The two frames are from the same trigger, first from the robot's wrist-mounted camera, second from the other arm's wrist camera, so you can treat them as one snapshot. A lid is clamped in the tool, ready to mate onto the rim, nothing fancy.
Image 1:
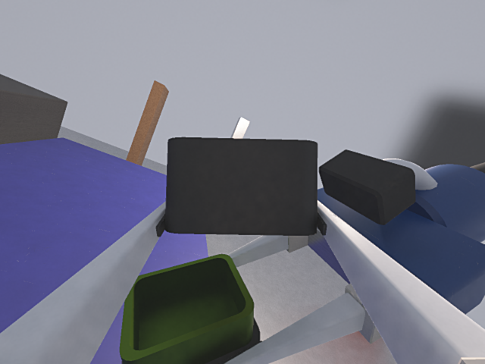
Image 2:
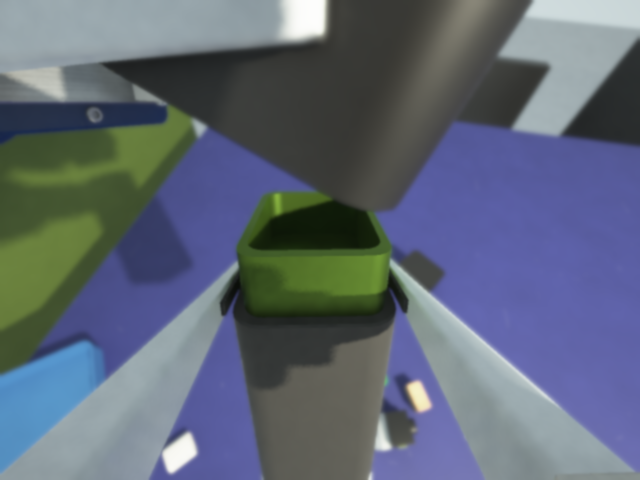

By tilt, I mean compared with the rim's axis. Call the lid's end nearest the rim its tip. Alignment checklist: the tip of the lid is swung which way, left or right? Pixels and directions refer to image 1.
left
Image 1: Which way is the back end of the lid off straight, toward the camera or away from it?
Away from the camera, by 24°.
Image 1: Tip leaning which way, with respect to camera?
Toward the camera.
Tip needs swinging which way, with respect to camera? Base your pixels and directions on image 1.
Away from the camera.
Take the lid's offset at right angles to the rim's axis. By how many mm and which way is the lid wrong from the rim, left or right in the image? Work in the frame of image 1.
25.7 mm right
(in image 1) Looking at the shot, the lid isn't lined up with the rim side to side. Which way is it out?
Right
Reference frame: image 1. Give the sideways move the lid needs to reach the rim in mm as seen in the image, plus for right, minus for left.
-25.7 mm
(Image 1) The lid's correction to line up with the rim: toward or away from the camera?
Toward
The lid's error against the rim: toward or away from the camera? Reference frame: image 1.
Away
